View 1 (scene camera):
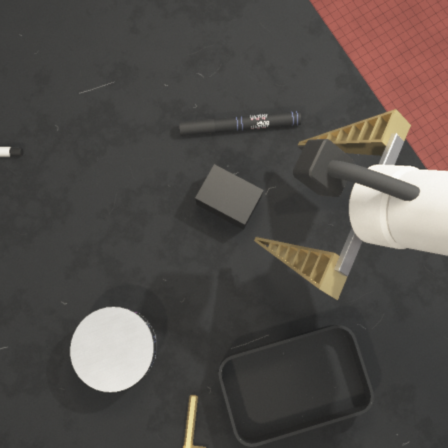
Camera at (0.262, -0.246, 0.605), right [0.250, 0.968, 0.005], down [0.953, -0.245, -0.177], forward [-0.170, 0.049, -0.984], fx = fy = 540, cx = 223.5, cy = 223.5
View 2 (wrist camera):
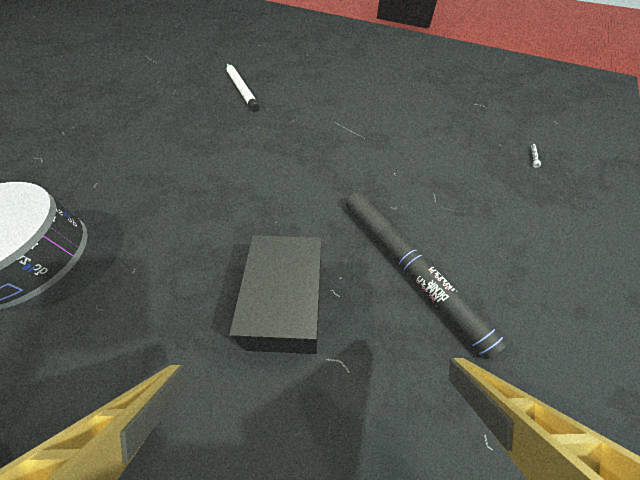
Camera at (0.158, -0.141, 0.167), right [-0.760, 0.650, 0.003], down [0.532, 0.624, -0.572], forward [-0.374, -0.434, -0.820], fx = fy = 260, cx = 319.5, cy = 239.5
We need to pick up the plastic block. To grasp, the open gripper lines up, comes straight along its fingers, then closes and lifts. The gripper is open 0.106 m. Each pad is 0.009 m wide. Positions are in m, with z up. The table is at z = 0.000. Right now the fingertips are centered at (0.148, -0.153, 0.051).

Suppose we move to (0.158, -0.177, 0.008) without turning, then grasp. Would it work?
No

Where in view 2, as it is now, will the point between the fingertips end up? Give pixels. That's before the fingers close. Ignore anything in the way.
(277, 362)

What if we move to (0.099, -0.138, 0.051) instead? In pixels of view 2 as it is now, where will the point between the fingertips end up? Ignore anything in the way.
(423, 321)

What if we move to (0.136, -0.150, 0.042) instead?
(343, 362)
